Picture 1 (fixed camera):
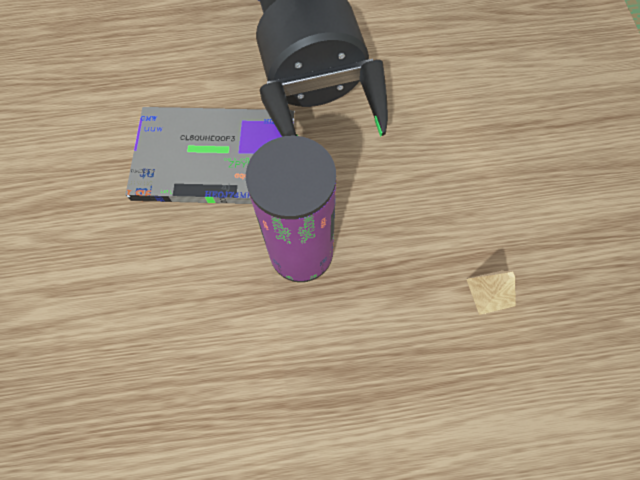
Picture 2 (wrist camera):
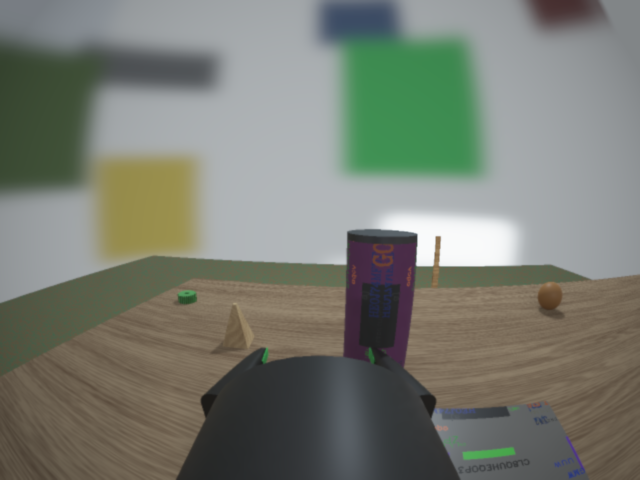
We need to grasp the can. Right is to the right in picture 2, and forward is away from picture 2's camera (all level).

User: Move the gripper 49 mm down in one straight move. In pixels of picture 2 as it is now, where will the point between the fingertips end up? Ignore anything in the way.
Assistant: [318, 410]

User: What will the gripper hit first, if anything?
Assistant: The notebook

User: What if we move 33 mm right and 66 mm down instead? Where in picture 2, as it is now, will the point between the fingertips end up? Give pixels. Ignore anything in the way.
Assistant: [363, 423]

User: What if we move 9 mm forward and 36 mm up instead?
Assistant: [318, 291]

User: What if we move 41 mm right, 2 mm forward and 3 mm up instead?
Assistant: [385, 345]

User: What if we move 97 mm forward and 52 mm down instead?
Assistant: [318, 345]

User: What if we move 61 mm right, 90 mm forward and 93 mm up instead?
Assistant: [388, 198]

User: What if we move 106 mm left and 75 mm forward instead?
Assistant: [203, 302]

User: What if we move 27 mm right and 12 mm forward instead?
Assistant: [360, 342]

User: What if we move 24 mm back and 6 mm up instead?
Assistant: [318, 367]
